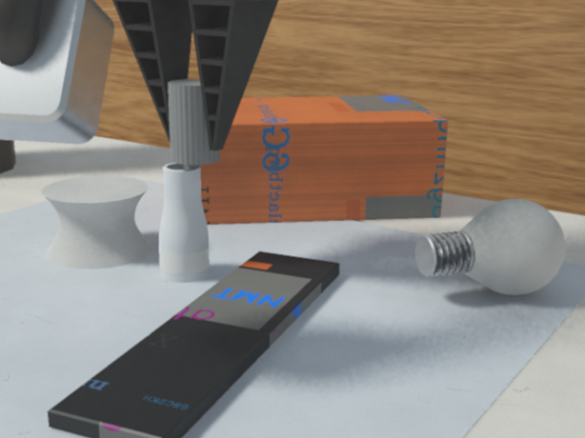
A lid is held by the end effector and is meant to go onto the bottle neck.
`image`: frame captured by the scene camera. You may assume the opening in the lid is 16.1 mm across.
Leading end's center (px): [195, 159]
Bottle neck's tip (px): [181, 166]
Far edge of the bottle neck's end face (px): [181, 162]
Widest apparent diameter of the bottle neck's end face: 37 px
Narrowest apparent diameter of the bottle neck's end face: 9 px
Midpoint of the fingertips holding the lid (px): [195, 145]
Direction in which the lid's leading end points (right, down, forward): [0.00, 0.94, 0.33]
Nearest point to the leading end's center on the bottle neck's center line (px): [181, 159]
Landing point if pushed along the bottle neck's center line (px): [195, 166]
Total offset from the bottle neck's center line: 5.8 mm
